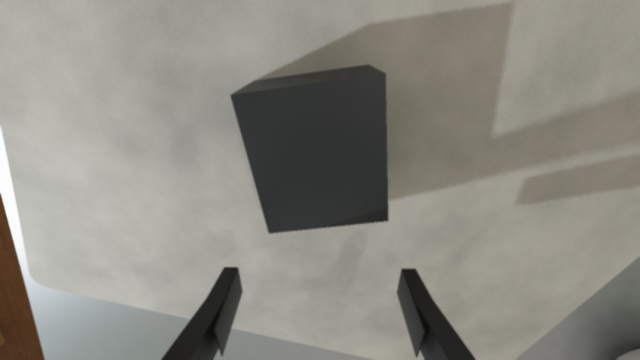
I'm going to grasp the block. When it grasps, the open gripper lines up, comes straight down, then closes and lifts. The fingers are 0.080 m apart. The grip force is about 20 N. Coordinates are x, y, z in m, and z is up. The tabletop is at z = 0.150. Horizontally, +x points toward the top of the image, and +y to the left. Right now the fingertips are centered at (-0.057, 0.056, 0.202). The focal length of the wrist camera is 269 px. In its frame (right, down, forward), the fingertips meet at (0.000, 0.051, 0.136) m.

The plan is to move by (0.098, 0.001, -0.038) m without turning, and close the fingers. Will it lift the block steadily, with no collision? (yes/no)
no

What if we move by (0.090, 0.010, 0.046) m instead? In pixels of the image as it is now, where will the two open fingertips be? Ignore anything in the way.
(65, 138) and (468, 141)

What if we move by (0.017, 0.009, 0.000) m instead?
(217, 254) and (385, 255)

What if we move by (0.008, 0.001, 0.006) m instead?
(233, 278) and (403, 279)

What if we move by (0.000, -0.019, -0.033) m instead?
(285, 237) and (415, 238)

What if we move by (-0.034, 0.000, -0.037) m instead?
(261, 272) and (378, 273)

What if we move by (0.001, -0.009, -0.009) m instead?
(261, 265) and (410, 266)
